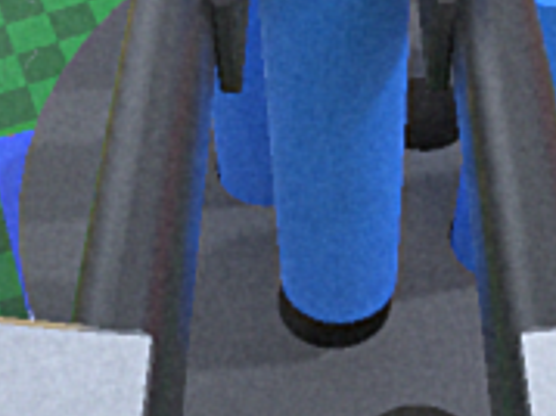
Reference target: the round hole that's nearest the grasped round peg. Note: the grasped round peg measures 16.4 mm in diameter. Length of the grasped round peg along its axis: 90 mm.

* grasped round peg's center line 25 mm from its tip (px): [337, 171]
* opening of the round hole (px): [334, 300]
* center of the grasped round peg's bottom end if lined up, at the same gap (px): [334, 265]
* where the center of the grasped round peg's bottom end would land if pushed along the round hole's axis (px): [339, 309]
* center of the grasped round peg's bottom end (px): [339, 275]
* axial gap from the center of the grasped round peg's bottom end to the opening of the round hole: 10.9 mm
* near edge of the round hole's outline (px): [334, 349]
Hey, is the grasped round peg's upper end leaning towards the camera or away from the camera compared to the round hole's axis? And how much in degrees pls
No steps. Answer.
3° away
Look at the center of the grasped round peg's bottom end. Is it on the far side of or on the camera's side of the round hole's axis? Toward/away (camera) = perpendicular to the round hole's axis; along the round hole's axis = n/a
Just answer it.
camera's side
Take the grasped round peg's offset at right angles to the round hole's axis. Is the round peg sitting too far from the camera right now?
No
